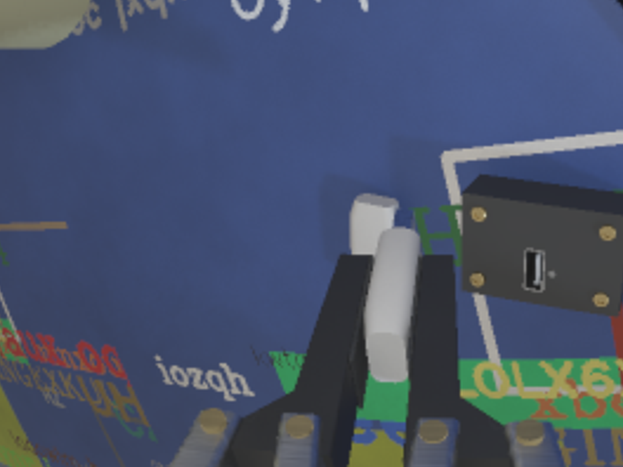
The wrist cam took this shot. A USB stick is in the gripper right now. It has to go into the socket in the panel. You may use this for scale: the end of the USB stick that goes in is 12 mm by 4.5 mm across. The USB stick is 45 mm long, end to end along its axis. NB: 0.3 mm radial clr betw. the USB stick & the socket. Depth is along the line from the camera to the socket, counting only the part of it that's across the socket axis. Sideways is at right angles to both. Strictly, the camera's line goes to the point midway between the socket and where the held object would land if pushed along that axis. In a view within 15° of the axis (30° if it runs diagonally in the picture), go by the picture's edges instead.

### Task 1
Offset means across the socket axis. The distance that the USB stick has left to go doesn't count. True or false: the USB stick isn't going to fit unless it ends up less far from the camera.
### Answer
False

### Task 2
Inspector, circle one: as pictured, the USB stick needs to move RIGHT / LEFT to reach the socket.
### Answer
Right

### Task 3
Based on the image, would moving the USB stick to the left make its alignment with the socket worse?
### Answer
Yes

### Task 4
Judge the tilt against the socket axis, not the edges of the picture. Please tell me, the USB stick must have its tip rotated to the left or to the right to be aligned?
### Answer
To the right.

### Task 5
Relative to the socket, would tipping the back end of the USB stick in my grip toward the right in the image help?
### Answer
No
